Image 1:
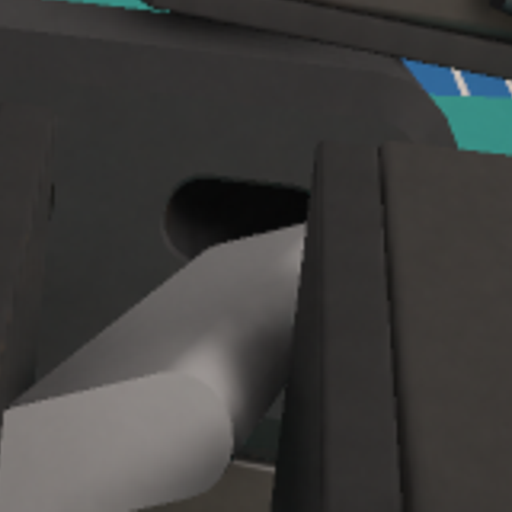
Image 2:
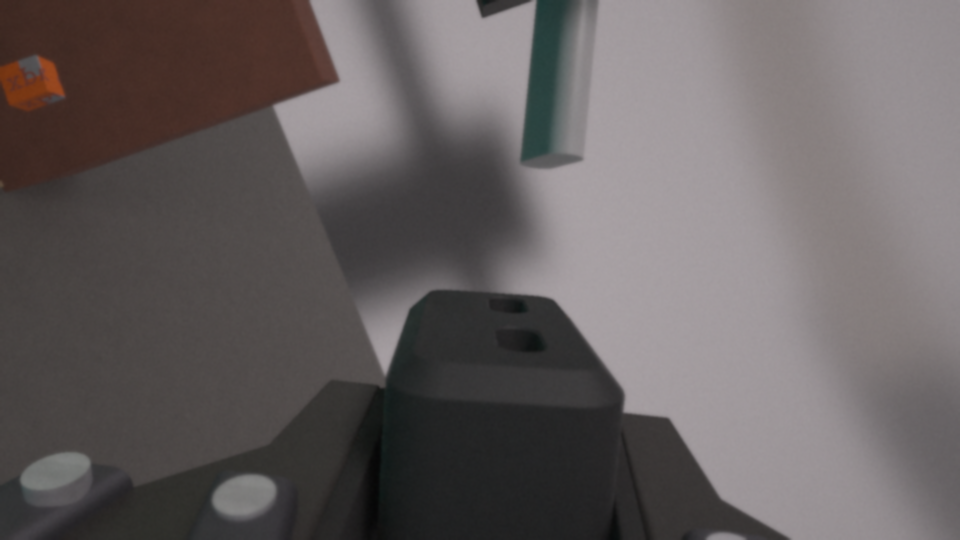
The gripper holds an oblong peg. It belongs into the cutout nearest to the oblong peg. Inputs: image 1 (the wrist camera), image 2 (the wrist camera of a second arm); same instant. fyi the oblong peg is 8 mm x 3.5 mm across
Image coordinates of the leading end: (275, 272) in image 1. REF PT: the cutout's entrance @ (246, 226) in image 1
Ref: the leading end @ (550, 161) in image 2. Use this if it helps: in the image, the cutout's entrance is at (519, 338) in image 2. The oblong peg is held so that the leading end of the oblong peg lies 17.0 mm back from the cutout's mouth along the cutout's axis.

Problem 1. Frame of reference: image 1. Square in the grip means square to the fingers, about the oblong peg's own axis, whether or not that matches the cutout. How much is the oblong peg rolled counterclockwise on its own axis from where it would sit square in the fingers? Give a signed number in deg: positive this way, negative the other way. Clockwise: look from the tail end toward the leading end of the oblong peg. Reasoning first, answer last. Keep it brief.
Across its leading end, its midline runs from (265, 233) to (285, 311)
Square in the fingers, that would run from (279, 232) to (271, 312)
So it's rolled about 21° counterclockwise
=> 21

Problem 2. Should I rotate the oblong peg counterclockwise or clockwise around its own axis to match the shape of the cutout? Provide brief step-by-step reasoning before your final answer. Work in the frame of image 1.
Across its leading end, its midline runs from (265, 233) to (285, 311)
Matched to the cutout, that would run from (279, 232) to (271, 312)
So it's rolled about 22° counterclockwise
=> clockwise

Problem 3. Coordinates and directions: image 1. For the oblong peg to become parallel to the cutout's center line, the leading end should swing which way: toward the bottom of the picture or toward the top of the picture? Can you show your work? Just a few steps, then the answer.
Leading end at (275, 272)
30 mm back along its center line: (127, 424)
If it were straight, that would be at (303, 490)
The difference has a component of 57.9 px toward the top of the picture
At about 33.88 px/mm, that's 57.9 / 33.88 = 1.7 mm
Its tail end leans asin(1.7 / 30) = 3° that way, so its leading end points toward the bottom of the picture
=> up

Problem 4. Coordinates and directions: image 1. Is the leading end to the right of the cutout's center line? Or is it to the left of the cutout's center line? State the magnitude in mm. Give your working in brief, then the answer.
Leading end at (275, 272), cutout at (246, 226)
Gap along the axis ≈ 17.0 mm
Pushed straight in, it lands at (266, 202)
Its miss has a component of 19.6 px right
Scale that way ≈ 18.59 px/mm
Offset = 19.6 / 18.59 = 1.1 mm
=> 1.1 mm right

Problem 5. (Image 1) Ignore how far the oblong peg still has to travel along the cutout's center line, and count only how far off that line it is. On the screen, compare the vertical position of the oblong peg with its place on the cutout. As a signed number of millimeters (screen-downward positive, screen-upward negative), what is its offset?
-1.3 mm

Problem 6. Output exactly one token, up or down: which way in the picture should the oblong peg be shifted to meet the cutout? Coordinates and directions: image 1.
down

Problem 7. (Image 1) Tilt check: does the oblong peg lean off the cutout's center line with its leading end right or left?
right

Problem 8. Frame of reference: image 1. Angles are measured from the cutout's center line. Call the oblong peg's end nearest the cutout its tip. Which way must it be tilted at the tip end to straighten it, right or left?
left
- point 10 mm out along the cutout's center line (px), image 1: (249, 266)
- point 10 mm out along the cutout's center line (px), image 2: (528, 235)
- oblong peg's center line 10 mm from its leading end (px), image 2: (560, 54)
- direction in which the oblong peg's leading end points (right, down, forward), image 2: [-0.10, 0.99, -0.04]
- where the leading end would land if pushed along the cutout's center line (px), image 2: (534, 341)
